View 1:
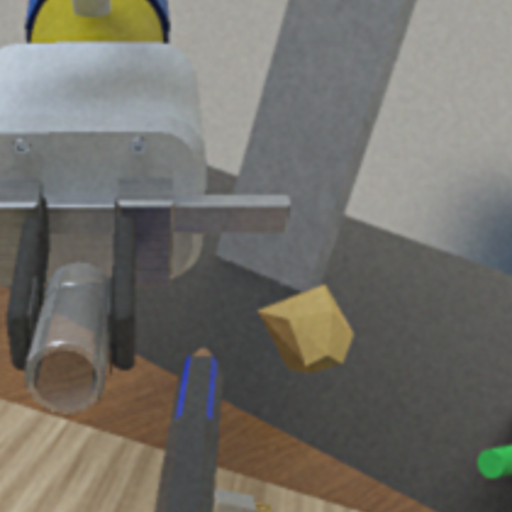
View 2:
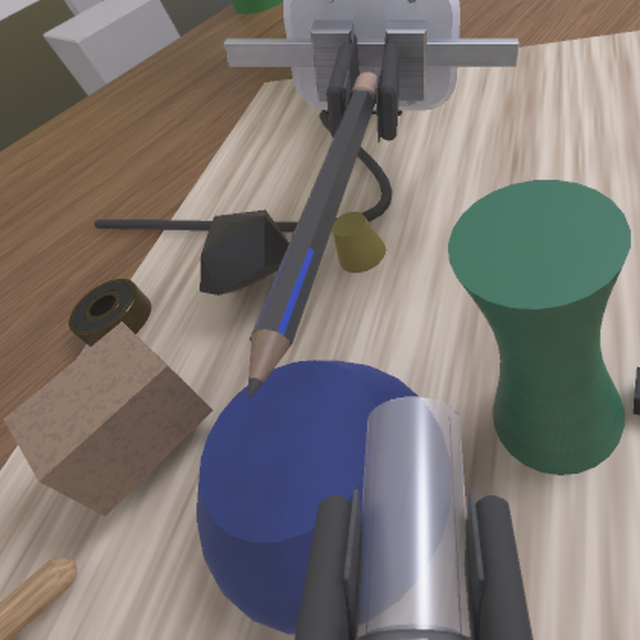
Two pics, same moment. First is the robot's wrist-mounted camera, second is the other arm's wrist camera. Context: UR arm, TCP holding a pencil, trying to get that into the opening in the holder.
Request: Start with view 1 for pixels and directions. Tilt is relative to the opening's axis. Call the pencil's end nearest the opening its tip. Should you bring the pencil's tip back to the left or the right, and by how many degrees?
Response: The left, 7°
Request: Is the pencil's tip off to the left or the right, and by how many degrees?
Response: The right, 7°
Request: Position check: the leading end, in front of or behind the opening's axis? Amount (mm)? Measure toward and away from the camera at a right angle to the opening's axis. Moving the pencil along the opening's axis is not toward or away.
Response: 8.8 mm in front
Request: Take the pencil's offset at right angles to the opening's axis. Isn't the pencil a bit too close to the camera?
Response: Yes
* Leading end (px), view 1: [204, 348]
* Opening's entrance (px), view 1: [65, 379]
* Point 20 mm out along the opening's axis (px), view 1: [57, 421]
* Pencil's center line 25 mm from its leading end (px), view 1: [197, 398]
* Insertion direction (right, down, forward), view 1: [0.01, -0.44, 0.90]
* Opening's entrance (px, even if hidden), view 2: [413, 421]
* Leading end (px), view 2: [249, 396]
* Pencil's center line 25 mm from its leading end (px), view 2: [286, 301]
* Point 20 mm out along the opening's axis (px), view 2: [413, 343]
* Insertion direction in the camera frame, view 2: [0.00, 0.69, -0.73]
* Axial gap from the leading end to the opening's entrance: 0.7 mm
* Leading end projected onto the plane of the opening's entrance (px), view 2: [249, 399]
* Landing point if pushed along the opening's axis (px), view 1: [203, 346]
